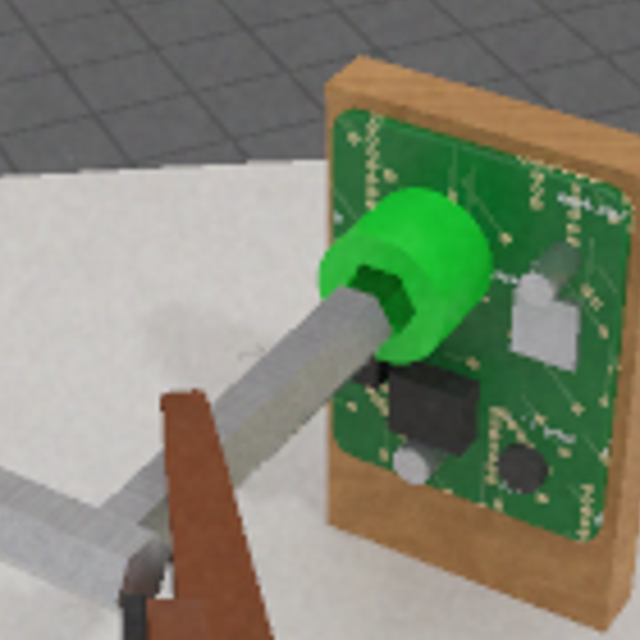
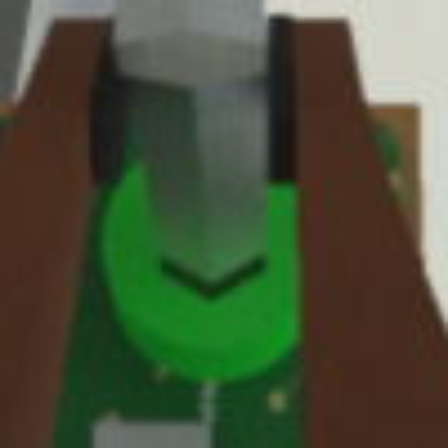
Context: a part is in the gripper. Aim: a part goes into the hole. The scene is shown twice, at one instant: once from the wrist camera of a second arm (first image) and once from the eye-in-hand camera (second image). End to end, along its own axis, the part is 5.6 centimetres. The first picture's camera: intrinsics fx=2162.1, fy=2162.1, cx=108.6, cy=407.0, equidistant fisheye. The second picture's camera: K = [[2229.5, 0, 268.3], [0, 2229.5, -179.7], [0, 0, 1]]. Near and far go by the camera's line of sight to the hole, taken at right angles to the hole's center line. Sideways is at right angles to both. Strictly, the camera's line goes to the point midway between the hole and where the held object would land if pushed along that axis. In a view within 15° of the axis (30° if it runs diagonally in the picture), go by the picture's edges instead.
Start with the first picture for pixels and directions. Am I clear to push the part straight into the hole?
Yes. It's lined up and straight, so slide it straight in.
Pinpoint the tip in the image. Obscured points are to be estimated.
(360, 318)
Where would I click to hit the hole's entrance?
(379, 300)
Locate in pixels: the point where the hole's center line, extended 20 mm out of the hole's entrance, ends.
(292, 384)
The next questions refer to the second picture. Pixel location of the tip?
(212, 223)
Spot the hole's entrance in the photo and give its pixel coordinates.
(211, 238)
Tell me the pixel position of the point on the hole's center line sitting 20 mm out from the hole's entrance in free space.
(205, 166)
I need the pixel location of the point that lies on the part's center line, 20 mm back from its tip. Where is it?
(206, 145)
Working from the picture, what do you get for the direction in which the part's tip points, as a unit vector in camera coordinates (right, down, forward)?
[0.00, 0.44, 0.90]
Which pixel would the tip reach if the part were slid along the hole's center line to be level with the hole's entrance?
(213, 239)
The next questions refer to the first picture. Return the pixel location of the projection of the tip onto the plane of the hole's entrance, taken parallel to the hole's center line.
(379, 298)
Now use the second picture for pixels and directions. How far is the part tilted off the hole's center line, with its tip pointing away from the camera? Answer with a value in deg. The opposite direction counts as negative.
0
